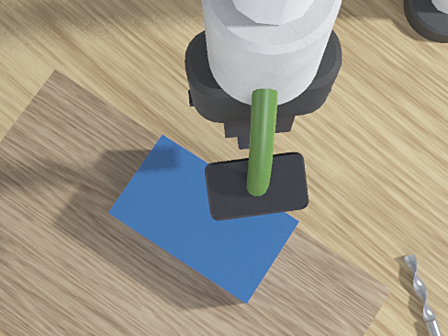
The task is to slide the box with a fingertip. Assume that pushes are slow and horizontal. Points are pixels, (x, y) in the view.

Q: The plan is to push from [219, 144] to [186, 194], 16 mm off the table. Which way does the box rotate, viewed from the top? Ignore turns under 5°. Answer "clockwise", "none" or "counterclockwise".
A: counterclockwise
